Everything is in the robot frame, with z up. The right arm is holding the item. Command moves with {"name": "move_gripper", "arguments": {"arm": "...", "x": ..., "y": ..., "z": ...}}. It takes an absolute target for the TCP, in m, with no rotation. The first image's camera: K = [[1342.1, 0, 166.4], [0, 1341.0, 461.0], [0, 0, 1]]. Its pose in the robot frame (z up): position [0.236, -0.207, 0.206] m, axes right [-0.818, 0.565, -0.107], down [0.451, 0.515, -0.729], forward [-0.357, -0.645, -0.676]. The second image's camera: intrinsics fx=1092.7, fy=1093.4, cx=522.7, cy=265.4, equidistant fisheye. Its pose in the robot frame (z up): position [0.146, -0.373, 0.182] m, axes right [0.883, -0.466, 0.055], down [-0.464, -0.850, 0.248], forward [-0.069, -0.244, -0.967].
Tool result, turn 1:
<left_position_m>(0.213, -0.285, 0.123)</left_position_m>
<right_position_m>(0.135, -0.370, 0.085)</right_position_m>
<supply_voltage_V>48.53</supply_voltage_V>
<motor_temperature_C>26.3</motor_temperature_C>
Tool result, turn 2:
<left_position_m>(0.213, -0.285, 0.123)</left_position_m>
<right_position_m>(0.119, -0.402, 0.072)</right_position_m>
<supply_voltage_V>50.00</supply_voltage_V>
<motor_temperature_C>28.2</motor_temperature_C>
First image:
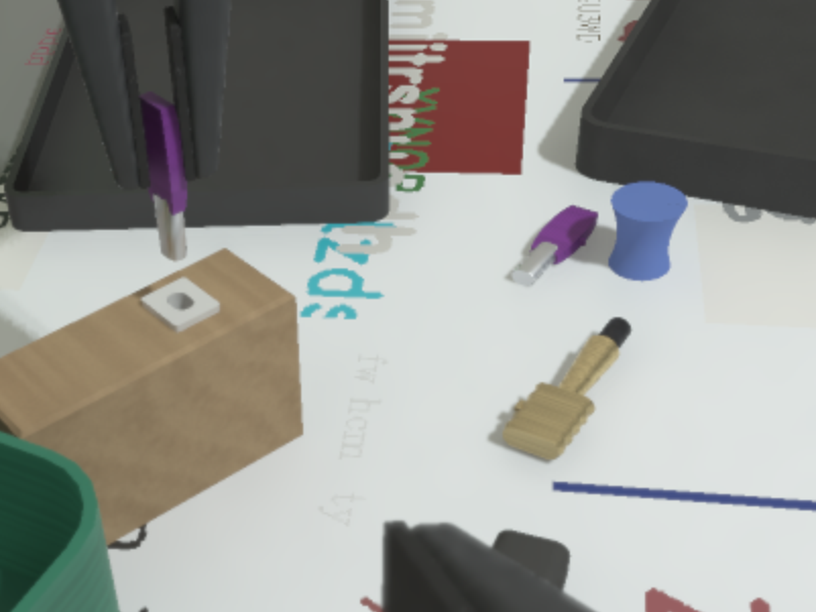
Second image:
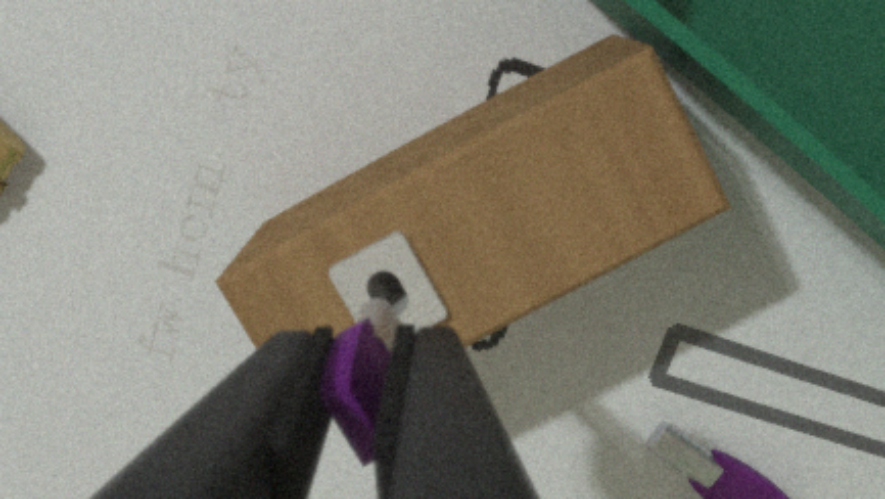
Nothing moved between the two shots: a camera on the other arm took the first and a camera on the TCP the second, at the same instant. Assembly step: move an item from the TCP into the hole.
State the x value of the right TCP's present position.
0.119 m

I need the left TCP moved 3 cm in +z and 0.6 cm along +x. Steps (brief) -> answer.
Now at (0.213, -0.285, 0.123)
Move by (0.006, 0.000, 0.030)
x: 0.213 + 0.006 = 0.219
y: -0.285 + 0.000 = -0.285
z: 0.123 + 0.030 = 0.153
Answer: {"name": "move_gripper", "arguments": {"arm": "left", "x": 0.219, "y": -0.285, "z": 0.153}}

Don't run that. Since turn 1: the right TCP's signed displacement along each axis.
(-0.016, -0.032, -0.013)
